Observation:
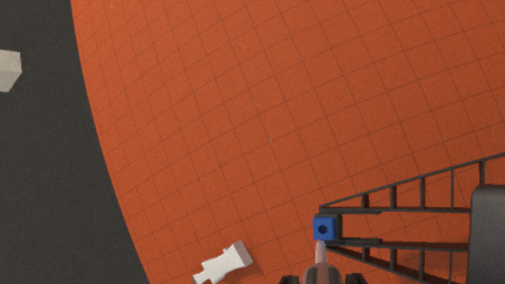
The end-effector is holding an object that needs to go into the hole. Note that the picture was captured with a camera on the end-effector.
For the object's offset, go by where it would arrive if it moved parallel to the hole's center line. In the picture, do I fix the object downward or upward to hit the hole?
Fix it upward in the picture.

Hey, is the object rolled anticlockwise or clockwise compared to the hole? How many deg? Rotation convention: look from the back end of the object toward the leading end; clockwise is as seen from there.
Unclear from this view: probably between 13° anticlockwise and 43° anticlockwise. I'd look again from closer, or from another side.

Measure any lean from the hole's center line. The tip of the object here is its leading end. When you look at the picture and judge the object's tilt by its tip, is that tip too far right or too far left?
The tip is too far left.

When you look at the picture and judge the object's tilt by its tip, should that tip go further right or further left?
The tip should go further right.
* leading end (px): [320, 244]
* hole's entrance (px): [322, 229]
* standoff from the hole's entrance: 10 mm
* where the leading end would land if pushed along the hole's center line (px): [324, 241]
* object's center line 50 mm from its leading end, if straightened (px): [291, 266]
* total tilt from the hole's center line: 14°
